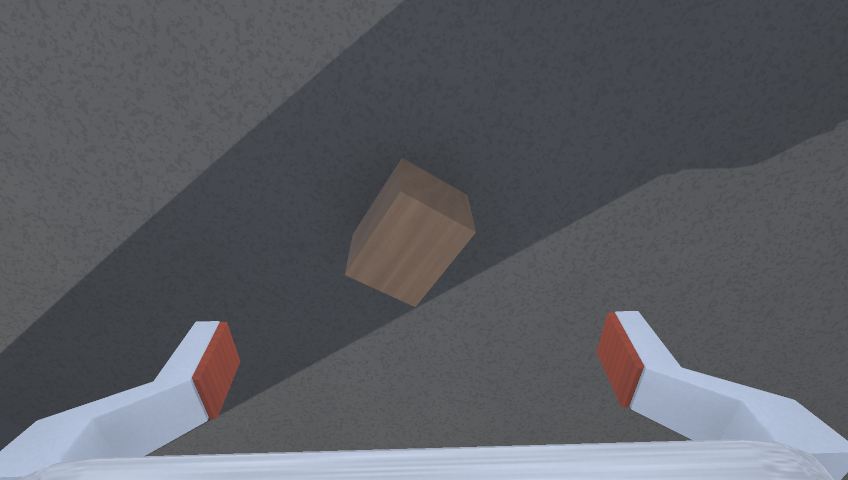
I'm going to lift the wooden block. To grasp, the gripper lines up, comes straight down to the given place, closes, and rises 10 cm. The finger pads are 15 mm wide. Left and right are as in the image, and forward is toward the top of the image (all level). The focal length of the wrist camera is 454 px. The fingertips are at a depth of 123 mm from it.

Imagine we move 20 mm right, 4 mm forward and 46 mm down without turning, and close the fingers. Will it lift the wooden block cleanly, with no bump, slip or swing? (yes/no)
yes

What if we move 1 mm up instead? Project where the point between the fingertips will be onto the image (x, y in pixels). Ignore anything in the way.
(419, 339)

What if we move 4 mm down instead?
(418, 325)

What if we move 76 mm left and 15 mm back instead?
(153, 380)

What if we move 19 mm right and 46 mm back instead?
(479, 437)

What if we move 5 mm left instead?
(400, 337)

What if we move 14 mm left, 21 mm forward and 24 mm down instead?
(370, 225)
